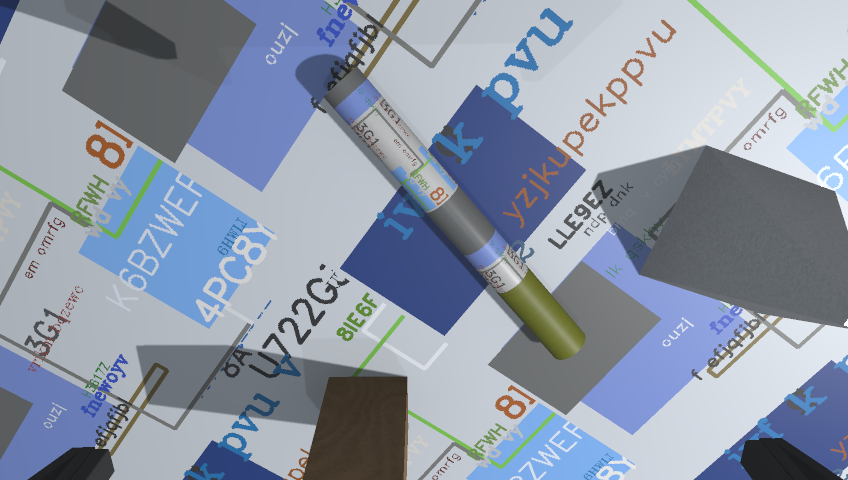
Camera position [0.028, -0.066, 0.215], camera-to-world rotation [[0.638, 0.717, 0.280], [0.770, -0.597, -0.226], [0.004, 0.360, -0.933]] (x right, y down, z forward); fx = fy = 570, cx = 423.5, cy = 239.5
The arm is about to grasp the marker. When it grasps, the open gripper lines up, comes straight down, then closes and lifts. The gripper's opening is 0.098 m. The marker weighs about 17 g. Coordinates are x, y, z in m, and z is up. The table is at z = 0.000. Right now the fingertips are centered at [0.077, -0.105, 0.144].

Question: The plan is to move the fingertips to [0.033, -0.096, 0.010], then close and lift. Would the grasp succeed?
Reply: No.
